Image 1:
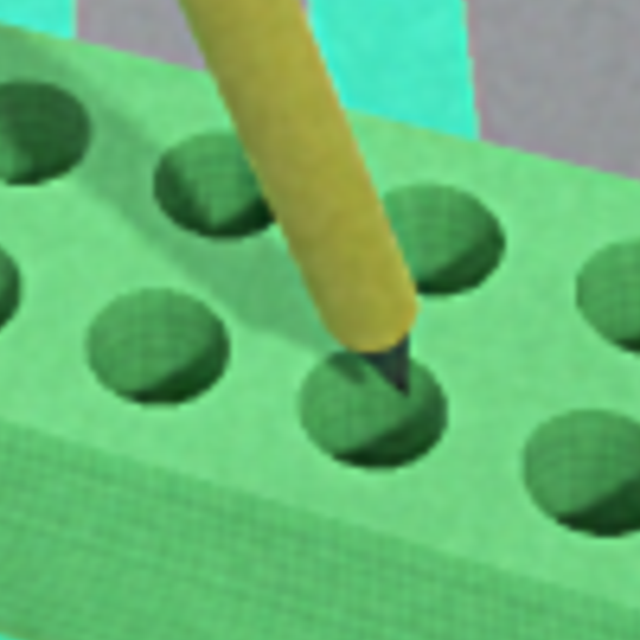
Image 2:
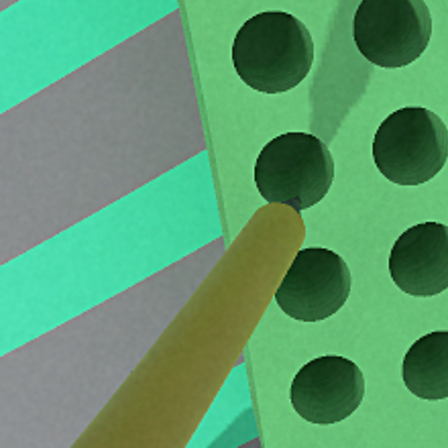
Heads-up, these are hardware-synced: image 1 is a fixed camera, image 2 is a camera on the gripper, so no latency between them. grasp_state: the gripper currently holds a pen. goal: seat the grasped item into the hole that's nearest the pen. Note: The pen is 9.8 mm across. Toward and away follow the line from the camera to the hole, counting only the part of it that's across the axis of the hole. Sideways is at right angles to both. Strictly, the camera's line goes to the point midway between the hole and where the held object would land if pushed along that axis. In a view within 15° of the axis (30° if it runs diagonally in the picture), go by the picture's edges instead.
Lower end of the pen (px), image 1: [404, 391]
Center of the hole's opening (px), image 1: [372, 407]
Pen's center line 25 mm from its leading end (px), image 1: [362, 291]
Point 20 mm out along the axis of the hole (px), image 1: [370, 284]
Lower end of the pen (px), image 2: [297, 198]
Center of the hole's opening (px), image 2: [294, 171]
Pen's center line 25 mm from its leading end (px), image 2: [273, 235]
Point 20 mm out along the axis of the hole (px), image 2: [311, 200]
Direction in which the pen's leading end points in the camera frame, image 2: [0.42, -0.14, 0.90]
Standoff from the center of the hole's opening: 5.5 mm
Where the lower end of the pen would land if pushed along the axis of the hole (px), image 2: [293, 190]
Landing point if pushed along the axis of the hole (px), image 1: [405, 424]
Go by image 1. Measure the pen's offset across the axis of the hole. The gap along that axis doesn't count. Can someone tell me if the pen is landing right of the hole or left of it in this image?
It's landing right of it.
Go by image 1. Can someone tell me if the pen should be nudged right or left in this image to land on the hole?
It should be nudged left.
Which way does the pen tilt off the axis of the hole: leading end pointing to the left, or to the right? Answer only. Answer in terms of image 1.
Right
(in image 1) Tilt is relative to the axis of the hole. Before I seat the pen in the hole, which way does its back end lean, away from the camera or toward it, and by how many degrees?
Toward the camera, by 15 degrees.
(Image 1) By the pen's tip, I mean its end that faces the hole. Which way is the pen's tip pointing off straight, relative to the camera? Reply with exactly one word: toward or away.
away
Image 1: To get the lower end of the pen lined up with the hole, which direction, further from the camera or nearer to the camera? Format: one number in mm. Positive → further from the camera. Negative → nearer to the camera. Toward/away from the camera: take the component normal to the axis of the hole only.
+1.8
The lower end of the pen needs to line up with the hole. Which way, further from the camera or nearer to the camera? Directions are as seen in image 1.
Further
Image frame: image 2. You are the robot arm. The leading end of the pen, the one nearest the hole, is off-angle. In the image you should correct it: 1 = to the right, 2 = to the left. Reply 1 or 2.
2
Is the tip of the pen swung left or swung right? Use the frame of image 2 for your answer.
It's swung right.
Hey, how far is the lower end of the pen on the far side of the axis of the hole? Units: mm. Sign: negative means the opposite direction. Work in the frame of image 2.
+3.2
